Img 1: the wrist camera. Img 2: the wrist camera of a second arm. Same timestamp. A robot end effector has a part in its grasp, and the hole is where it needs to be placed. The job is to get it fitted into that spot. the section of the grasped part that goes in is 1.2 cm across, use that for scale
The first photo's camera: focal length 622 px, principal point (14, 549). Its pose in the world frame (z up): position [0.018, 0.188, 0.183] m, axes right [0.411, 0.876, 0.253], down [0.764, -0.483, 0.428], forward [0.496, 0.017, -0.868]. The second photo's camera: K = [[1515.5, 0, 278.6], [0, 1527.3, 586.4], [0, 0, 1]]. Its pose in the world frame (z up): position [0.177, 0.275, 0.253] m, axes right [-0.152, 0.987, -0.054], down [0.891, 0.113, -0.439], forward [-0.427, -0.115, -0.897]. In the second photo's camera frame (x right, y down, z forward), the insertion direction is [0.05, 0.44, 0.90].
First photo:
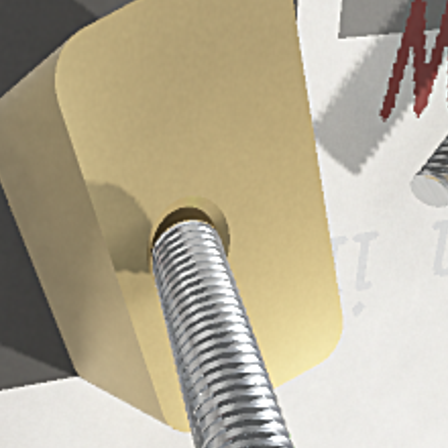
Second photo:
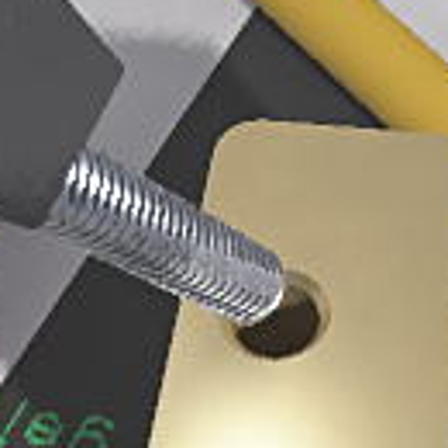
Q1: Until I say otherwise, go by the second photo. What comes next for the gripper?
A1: Swing the part's rear end 28 degrees right and 17 degrees to the far side, pivoting on its tip. Move the part 2.9 mm right and 1.7 mm to the near side. Then guide it straight in.
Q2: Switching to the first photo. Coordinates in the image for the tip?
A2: (184, 251)
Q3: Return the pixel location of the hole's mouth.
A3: (188, 248)
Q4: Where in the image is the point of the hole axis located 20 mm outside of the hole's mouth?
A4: (253, 249)
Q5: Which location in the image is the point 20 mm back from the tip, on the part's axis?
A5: (205, 323)
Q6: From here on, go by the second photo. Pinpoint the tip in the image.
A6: (252, 286)
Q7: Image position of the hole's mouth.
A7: (274, 313)
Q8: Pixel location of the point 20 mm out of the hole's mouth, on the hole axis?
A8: (266, 225)
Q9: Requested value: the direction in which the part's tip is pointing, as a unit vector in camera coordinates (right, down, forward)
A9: [0.49, 0.10, 0.86]
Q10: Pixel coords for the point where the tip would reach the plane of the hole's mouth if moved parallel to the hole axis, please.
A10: (254, 306)
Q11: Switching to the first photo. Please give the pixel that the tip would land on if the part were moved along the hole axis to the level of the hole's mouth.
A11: (171, 251)
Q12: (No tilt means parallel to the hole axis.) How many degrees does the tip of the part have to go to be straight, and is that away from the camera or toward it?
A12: 13°, toward the camera
